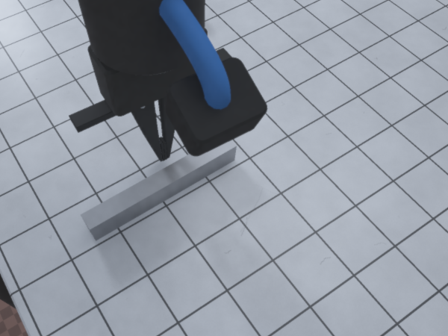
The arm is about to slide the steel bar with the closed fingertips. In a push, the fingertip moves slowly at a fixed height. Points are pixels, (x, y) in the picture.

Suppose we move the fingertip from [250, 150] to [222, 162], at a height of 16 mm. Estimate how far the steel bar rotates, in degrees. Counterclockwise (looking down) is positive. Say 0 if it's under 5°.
0
